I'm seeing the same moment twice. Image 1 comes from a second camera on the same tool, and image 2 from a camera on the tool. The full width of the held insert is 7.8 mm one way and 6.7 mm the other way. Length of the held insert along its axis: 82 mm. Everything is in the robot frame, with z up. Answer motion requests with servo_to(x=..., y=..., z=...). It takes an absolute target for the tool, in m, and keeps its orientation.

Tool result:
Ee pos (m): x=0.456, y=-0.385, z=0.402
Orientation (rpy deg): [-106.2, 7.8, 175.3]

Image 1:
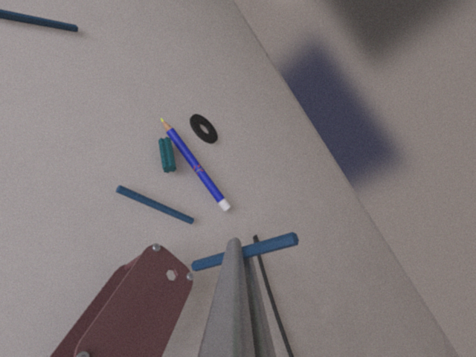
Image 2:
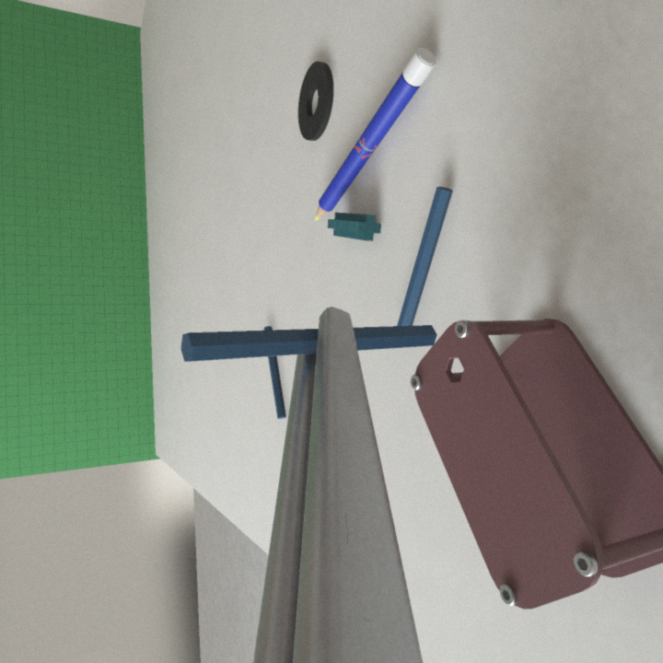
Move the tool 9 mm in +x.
servo_to(x=0.465, y=-0.385, z=0.402)

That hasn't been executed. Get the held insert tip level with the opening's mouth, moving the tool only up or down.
servo_to(x=0.456, y=-0.385, z=0.391)

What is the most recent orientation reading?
[-106.2, 7.8, 175.3]
